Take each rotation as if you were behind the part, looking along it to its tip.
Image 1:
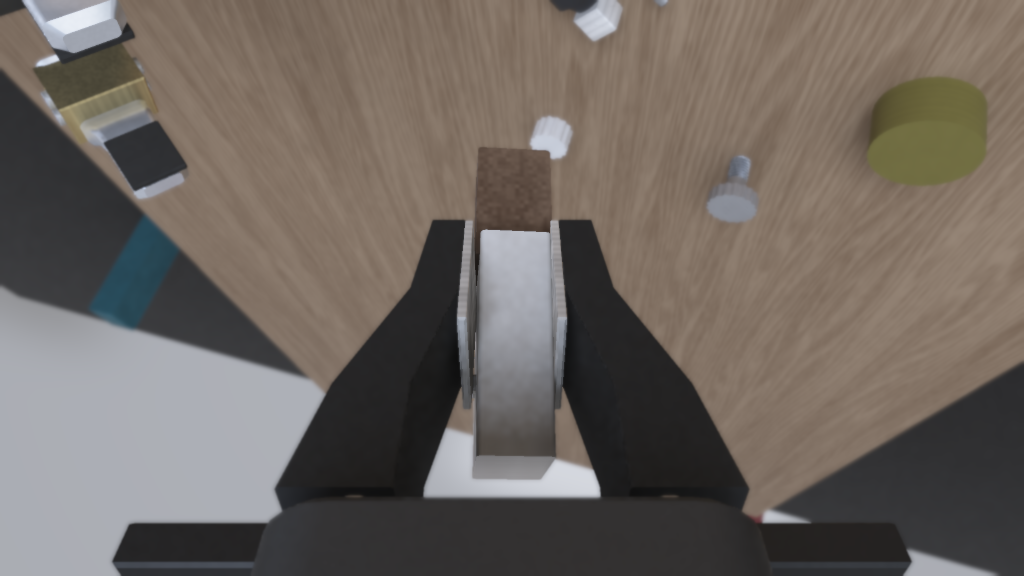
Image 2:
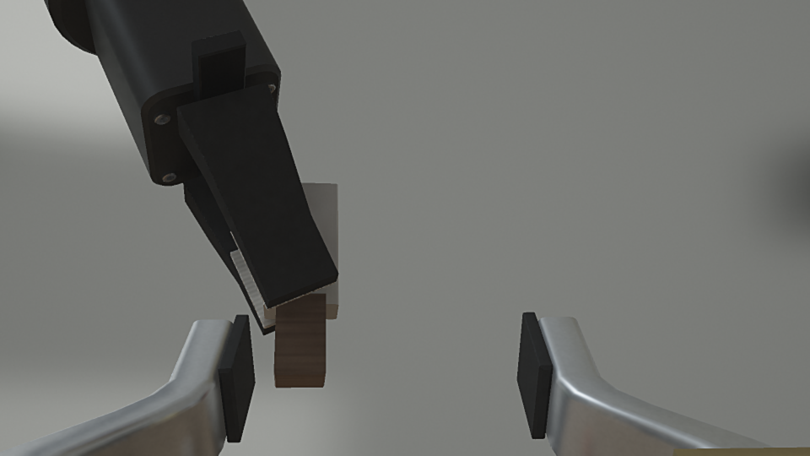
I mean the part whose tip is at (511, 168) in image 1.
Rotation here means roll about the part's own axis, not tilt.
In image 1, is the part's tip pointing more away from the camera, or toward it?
Away

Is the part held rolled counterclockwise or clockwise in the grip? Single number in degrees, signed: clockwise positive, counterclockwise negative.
5
